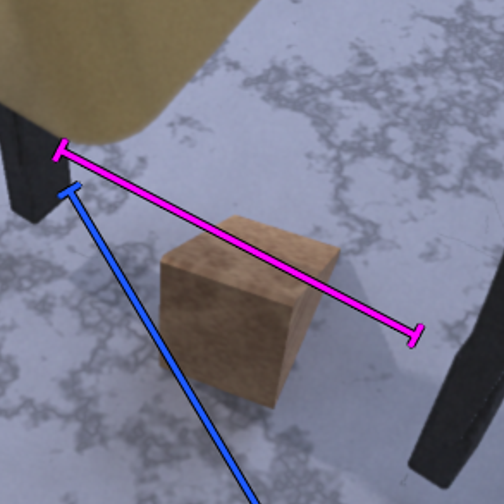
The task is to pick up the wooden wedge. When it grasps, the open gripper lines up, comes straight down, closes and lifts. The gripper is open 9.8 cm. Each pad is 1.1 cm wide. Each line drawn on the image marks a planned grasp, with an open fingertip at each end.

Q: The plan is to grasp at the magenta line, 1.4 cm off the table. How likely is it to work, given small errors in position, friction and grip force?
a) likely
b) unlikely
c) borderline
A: a
